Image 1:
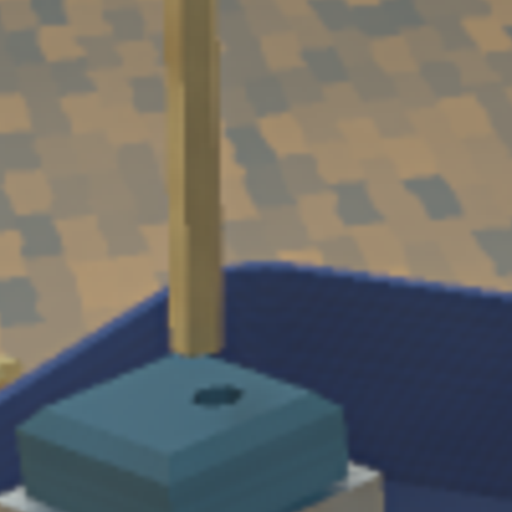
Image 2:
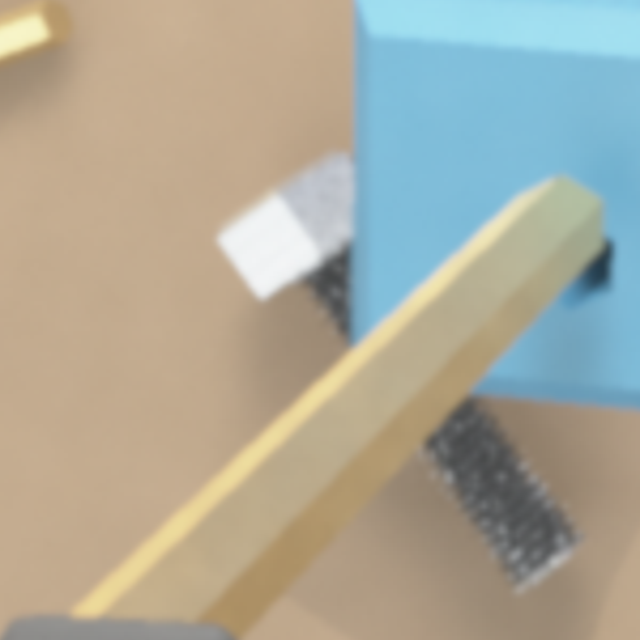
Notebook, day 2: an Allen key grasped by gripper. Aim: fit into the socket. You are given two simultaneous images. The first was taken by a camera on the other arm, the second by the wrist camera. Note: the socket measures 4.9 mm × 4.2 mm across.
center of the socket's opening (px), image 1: x=217, y=396
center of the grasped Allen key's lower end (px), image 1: x=197, y=350
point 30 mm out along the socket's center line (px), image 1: x=181, y=72
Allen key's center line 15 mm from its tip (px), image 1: x=194, y=186
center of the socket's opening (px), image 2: x=571, y=262
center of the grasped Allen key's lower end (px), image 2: x=563, y=219
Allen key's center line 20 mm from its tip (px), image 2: x=401, y=382
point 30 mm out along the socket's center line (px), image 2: x=229, y=530
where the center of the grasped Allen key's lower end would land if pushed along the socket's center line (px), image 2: x=591, y=198
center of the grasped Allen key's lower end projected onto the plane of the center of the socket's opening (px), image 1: x=200, y=383

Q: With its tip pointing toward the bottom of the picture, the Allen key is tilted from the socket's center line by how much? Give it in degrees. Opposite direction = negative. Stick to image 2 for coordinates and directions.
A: 0

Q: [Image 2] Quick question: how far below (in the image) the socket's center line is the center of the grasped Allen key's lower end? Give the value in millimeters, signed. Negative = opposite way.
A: -3.2

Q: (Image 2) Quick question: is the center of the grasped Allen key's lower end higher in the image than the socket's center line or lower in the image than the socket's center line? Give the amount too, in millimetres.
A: 3.2 mm higher

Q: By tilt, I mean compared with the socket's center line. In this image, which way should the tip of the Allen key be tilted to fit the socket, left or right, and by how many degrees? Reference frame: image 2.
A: Right, 6 degrees
